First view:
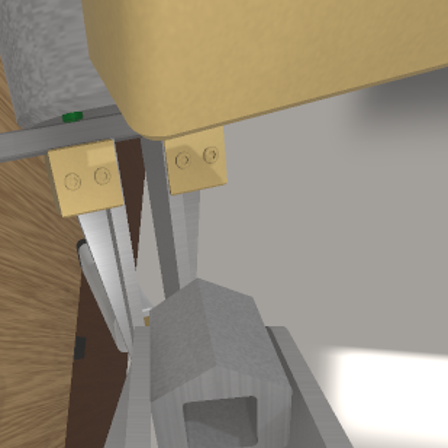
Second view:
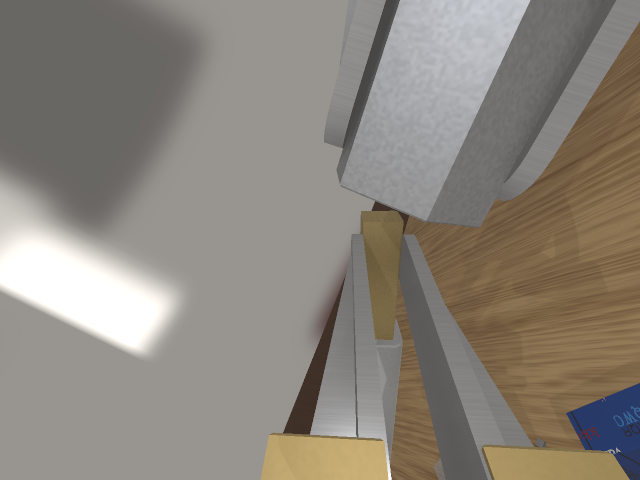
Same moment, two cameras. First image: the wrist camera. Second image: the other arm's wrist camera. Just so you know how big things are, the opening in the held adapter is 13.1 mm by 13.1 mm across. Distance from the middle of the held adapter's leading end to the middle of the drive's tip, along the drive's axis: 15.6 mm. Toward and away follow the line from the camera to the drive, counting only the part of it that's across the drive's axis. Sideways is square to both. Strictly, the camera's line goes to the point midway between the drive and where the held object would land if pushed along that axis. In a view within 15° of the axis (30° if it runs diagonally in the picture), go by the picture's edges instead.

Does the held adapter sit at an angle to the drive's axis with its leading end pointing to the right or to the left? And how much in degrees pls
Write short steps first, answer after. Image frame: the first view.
Leading end at (202, 327)
30 mm back along its center line: (219, 415)
If it were straight, that would be at (267, 408)
The difference has a component of 45.2 px to the left
At about 5.32 px/mm, that's 45.2 / 5.32 = 8.5 mm
Its back end leans asin(8.5 / 30) = 16° that way, so its leading end points to the right
=> 16 degrees right

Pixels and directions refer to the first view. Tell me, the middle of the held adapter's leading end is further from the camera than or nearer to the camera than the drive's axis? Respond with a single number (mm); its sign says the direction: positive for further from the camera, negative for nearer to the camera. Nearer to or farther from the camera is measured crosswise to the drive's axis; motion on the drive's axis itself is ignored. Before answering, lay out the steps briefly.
The first view: leading end at (202, 327), drive at (178, 402)
The second view: leading end at (400, 197), drive at (381, 216)
Let g be the gap along the axis, d the offset away from the first view's camera, and s the offset to the right in the first view
s ≈ 17.4 mm
In the first view it looks -13.2 mm out along the axis: 0.74 g + 0.67 d - 0.06 s = -13.2
In the second view it looks 3.6 mm out along the axis: 0.96 g + 0.25 d - 0.15 s = 3.6
Solving: g = 15.7 mm, d = -35.5 mm
=> -35.5

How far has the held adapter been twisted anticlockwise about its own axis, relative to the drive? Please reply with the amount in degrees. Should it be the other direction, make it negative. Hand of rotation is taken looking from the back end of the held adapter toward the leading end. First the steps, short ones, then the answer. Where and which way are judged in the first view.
Across its leading end, its midline runs from (153, 333) to (252, 321)
Matched to the drive, that would run from (152, 331) to (252, 324)
So it's rolled about 4° anticlockwise
=> 4
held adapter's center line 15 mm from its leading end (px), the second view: (435, 112)
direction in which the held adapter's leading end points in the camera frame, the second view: [-0.28, 0.88, 0.38]
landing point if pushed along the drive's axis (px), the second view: (394, 271)
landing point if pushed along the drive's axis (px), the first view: (179, 299)
